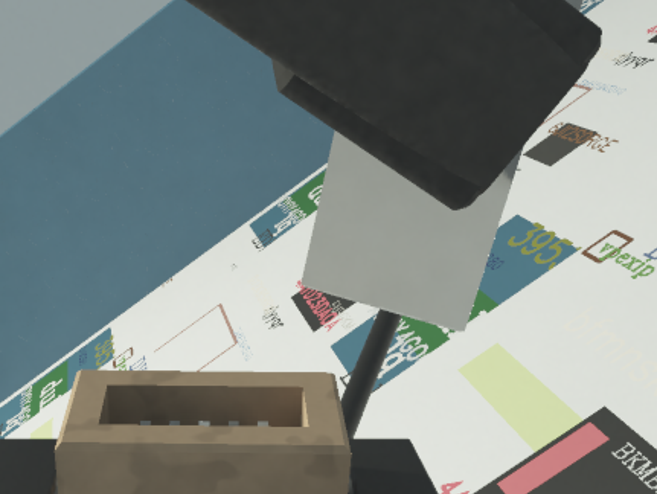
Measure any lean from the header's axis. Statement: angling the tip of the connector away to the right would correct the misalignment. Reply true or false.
true
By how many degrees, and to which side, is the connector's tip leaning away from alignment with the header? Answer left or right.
9 degrees, left
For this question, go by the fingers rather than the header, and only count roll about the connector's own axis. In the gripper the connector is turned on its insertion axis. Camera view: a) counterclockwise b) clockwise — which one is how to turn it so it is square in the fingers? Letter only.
a
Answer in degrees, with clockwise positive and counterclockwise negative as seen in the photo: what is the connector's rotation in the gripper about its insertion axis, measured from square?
+20°
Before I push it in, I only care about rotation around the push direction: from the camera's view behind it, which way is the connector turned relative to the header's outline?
Clockwise
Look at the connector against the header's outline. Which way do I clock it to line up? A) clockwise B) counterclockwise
B
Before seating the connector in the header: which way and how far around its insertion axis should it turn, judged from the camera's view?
counterclockwise 20°
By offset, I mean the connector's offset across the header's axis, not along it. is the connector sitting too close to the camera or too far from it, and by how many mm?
too far from the camera, 15.1 mm
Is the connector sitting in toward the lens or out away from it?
out
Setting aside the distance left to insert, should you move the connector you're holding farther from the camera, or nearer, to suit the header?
Nearer
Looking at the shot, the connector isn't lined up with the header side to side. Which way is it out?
Right
